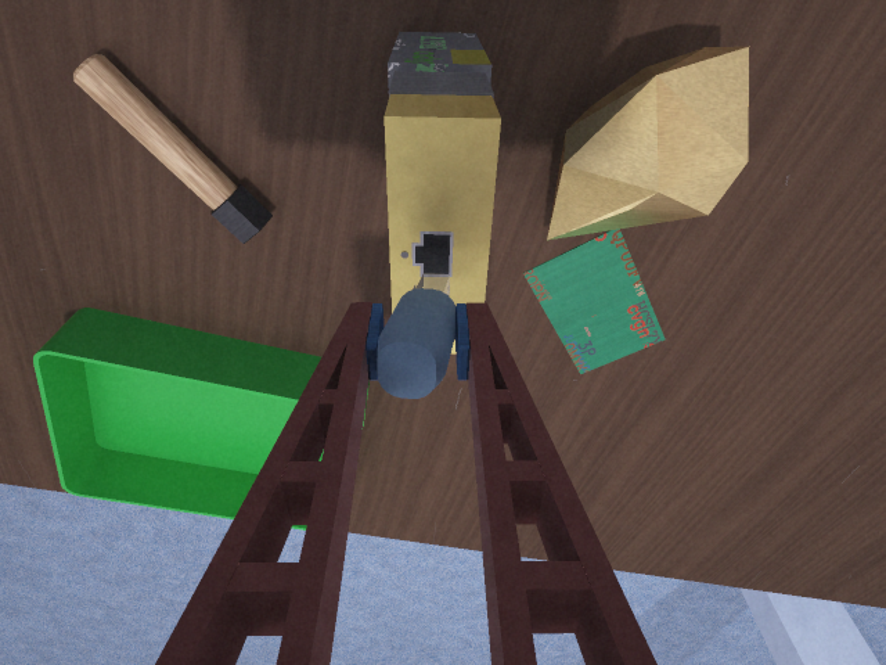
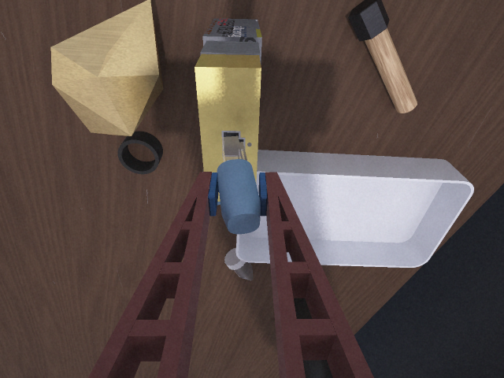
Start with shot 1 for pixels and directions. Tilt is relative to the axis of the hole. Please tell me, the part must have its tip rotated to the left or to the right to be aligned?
To the left.
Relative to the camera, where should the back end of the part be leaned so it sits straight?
Away from the camera
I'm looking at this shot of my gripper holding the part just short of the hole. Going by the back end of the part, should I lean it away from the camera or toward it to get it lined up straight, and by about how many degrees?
Away from the camera, 12°
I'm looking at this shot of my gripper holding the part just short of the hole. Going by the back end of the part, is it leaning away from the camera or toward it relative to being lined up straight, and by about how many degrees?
Toward the camera, 12°
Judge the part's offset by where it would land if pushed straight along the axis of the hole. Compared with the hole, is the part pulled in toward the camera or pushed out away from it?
Pushed out
